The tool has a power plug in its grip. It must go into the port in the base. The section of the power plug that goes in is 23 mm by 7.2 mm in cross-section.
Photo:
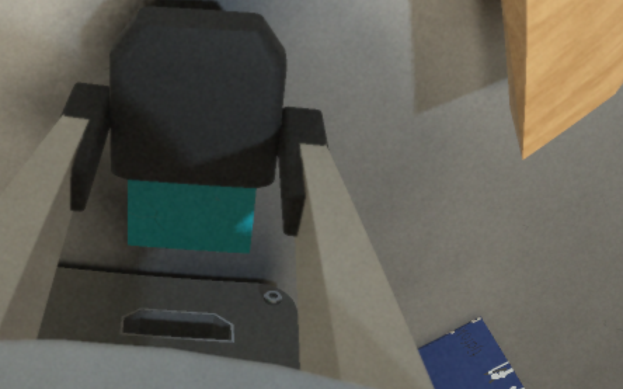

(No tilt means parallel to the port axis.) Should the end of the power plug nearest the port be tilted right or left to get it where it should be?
left

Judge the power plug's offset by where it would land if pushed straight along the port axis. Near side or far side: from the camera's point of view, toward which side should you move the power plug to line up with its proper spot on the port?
Far side
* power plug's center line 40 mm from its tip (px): (199, 49)
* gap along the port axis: 28.4 mm
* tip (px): (189, 238)
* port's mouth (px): (177, 324)

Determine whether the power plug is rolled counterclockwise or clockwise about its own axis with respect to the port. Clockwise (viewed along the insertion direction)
clockwise

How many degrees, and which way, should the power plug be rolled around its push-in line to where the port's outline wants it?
4° counterclockwise.
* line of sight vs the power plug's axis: 51 degrees
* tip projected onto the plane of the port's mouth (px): (177, 339)
